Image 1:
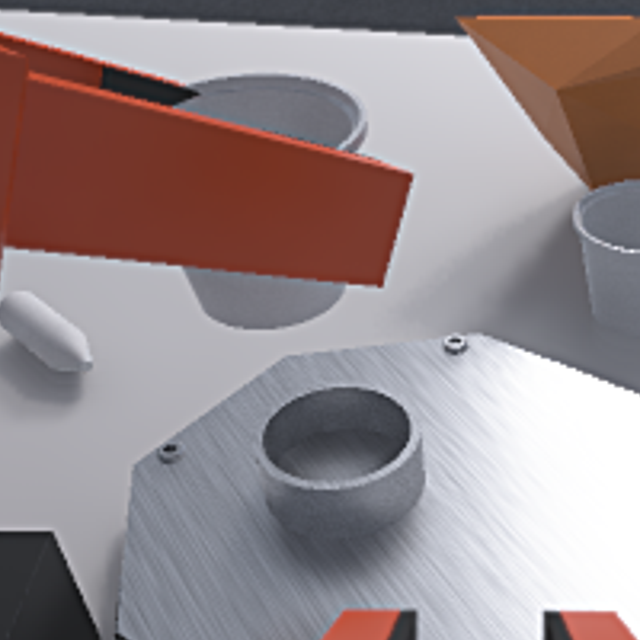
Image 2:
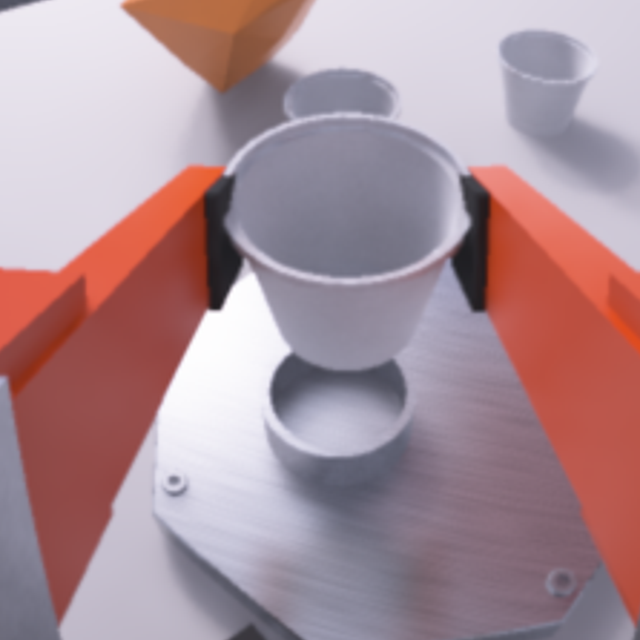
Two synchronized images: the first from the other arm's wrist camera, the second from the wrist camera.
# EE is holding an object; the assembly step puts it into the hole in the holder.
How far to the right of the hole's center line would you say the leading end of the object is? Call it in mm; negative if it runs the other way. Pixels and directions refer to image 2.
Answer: +2.0
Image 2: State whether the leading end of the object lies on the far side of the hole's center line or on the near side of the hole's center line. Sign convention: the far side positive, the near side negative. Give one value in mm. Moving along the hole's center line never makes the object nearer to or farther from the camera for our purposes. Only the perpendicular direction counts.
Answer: -10.9
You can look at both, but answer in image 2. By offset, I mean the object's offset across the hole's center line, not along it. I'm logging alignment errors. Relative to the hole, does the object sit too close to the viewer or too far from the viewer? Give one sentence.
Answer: It sits too close to the viewer.
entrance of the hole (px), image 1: x=337, y=432
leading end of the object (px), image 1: x=272, y=288
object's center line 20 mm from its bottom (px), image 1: x=252, y=183
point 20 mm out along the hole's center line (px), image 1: x=324, y=355
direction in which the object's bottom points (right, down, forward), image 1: [0.02, 0.70, 0.72]
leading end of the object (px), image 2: x=347, y=312
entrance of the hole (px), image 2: x=337, y=389
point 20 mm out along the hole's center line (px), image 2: x=337, y=337
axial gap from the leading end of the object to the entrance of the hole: 41.7 mm
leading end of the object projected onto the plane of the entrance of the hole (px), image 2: x=347, y=429
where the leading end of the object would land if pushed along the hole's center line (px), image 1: x=306, y=462
